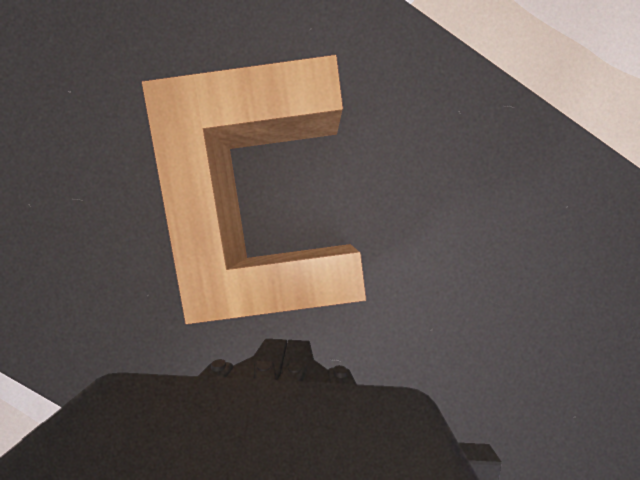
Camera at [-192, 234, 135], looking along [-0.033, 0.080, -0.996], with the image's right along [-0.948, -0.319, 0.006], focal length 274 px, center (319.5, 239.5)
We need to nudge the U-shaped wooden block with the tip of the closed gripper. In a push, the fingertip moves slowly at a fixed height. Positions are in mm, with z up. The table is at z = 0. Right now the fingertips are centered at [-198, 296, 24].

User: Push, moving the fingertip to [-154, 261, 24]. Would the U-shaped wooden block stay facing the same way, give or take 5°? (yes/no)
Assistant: no

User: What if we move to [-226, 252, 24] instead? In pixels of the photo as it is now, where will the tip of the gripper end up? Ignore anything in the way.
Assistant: [382, 282]

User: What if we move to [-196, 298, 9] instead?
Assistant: [284, 345]

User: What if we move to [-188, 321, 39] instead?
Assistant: [236, 435]

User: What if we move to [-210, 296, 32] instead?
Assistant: [312, 380]

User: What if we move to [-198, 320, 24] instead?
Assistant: [269, 410]

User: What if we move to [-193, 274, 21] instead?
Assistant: [292, 305]
